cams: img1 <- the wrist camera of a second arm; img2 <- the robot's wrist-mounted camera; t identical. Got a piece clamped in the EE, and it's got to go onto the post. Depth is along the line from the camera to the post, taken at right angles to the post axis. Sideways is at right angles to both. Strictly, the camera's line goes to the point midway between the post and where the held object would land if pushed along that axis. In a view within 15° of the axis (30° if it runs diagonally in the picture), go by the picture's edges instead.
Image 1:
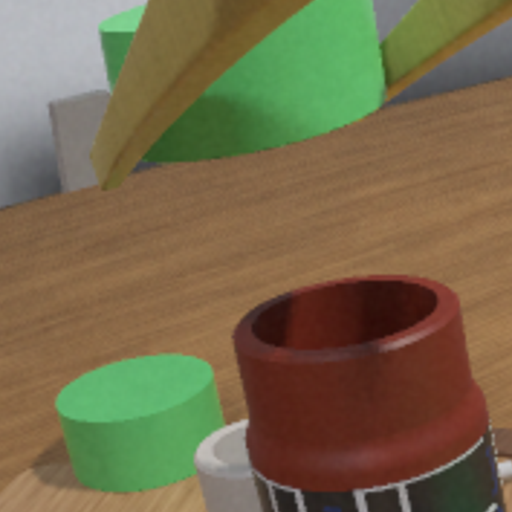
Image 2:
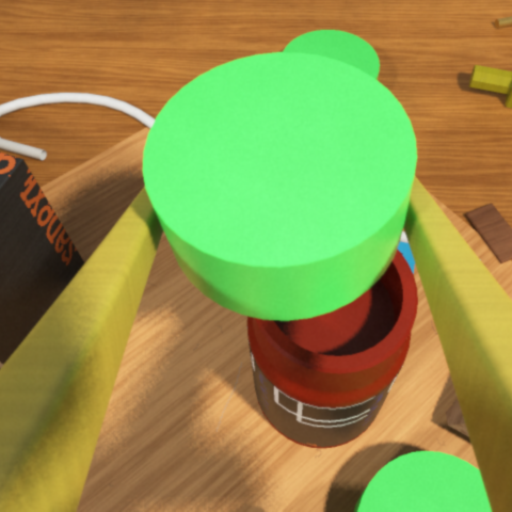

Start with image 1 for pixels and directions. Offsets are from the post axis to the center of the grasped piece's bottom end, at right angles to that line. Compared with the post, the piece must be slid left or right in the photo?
Right
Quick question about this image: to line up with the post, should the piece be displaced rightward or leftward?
It should be displaced rightward.
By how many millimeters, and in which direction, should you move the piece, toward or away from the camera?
8 mm away from the camera
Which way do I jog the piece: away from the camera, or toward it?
away
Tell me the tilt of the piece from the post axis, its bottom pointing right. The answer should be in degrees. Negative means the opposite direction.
3
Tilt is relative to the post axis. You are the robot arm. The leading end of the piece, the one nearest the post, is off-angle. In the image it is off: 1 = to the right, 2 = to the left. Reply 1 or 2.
1
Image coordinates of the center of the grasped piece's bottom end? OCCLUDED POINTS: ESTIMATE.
(254, 120)
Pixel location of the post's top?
(344, 312)
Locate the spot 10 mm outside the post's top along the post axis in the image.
(337, 268)
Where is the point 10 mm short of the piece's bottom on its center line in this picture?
(245, 71)
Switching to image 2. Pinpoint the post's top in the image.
(334, 288)
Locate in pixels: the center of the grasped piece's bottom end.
(284, 210)
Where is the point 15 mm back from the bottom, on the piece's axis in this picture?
(281, 173)
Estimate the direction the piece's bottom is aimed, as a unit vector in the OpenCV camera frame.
[0.06, 0.58, 0.81]
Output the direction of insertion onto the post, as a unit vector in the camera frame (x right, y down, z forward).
[0.00, 0.58, 0.81]
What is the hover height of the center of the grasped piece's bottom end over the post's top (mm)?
46
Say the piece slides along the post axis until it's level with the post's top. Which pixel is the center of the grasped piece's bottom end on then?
(284, 292)
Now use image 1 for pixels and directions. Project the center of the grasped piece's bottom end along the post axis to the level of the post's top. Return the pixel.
(290, 335)
